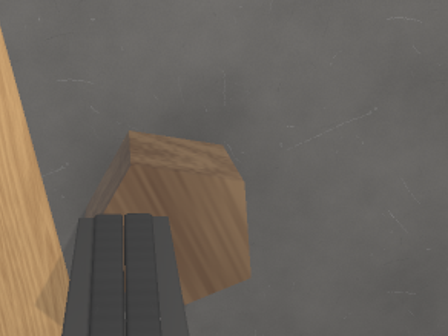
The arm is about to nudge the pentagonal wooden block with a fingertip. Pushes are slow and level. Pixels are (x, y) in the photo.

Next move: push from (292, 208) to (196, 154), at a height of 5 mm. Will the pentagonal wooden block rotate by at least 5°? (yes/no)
yes
